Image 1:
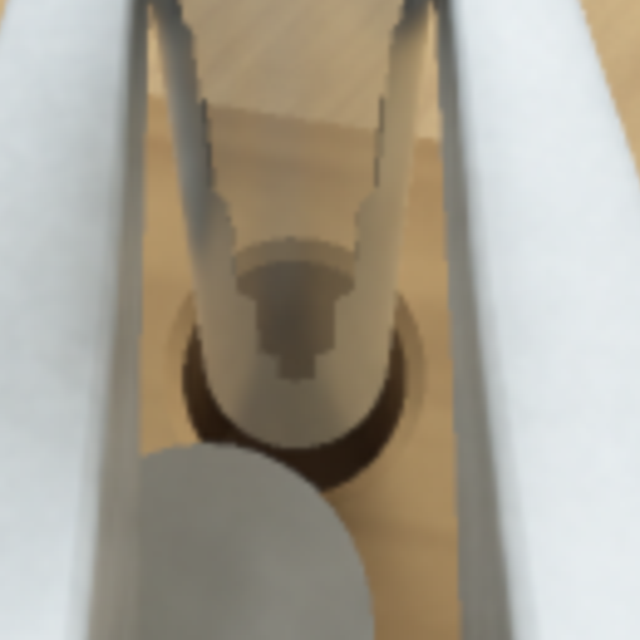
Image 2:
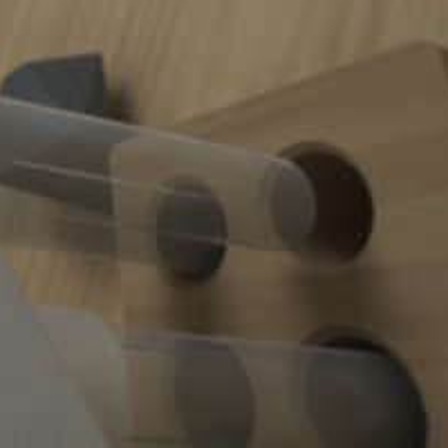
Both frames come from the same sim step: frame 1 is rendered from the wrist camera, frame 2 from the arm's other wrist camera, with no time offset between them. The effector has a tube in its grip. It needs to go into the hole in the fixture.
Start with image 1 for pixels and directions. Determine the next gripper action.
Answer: It's lined up and straight, so slide it straight in.
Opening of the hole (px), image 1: (294, 369)
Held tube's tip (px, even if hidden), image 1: (296, 352)
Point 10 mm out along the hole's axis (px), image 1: (294, 332)
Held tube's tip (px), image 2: (278, 205)
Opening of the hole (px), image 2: (312, 207)
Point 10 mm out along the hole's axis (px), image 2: (265, 198)
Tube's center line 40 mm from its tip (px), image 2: (64, 164)
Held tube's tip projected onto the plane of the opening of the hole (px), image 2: (314, 211)
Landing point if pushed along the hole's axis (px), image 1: (296, 380)
